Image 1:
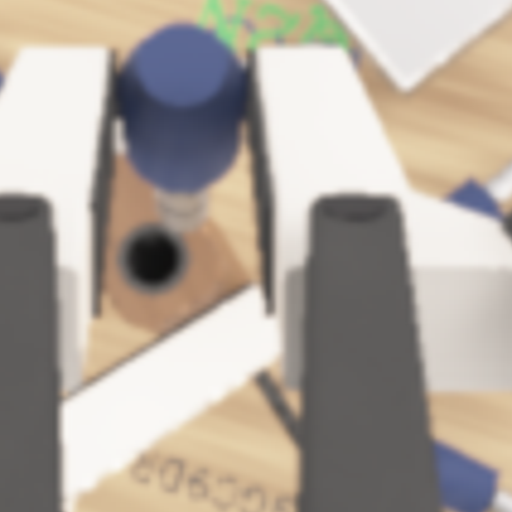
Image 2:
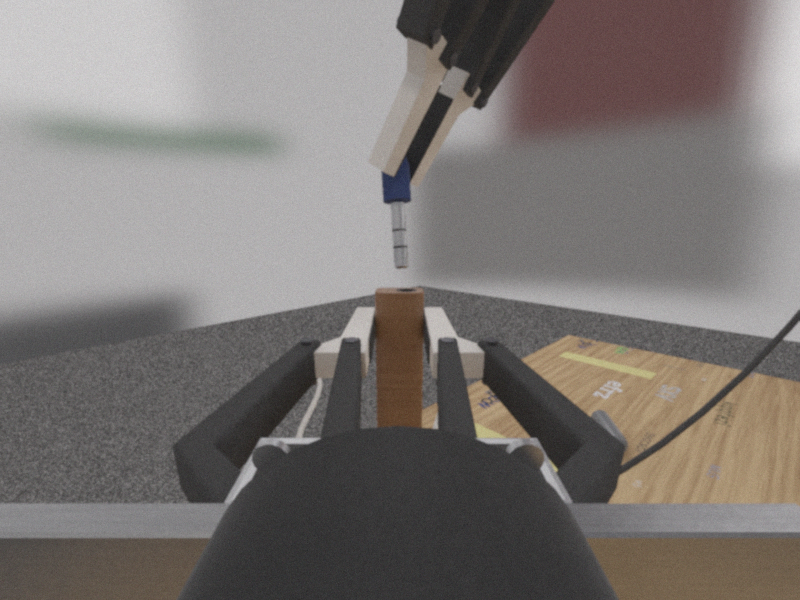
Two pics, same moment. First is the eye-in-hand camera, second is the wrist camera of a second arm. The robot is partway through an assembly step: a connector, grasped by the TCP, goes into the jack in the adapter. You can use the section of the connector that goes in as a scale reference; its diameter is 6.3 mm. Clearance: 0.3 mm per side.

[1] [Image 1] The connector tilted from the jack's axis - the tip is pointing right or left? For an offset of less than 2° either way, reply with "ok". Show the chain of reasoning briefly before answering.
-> Tip at [183, 208]
50 mm back along its center line: [182, 71]
If it were straight, that would be at [124, 144]
The difference has a component of 56.7 px right
At about 10.75 px/mm, that's 56.7 / 10.75 = 5.3 mm
Its back end leans asin(5.3 / 50) = 6° that way, so its tip points left
=> left

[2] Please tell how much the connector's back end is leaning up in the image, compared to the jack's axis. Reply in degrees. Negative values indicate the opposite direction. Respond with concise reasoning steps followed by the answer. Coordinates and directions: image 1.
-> Tip at [183, 208]
50 mm back along its center line: [182, 71]
If it were straight, that would be at [124, 144]
The difference has a component of 72.9 px up in the image
At about 10.7 px/mm, that's 72.9 / 10.7 = 6.8 mm
Its back end leans asin(6.8 / 50) = 8° that way, so its tip points down in the image
=> 8

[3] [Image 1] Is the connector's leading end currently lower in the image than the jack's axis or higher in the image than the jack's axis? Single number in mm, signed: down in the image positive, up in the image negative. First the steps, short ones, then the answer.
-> Tip at [183, 208], jack at [153, 258]
Gap along the axis ≈ 8.7 mm
Pushed straight in, it lands at [190, 216]
Its miss has a component of 41.7 px up in the image
Scale that way ≈ 8.12 px/mm
Offset = 41.7 / 8.12 = 5.1 mm
=> -5.1

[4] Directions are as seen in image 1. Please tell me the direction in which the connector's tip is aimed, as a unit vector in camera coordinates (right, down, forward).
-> [0.01, 0.38, 0.92]

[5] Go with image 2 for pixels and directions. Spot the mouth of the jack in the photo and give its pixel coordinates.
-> [406, 290]

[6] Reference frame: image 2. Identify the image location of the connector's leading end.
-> [401, 268]

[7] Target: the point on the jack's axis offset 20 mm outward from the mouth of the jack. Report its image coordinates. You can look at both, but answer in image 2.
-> [406, 244]

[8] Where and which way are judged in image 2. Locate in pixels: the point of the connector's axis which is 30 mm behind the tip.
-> [397, 201]

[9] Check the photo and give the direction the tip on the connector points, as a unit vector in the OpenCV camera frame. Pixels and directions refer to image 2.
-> [0.07, 1.00, 0.04]

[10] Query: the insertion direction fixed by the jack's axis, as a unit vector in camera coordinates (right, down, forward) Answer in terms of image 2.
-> [0.00, 0.98, 0.20]

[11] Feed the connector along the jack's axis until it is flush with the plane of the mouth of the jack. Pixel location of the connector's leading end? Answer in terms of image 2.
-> [401, 287]
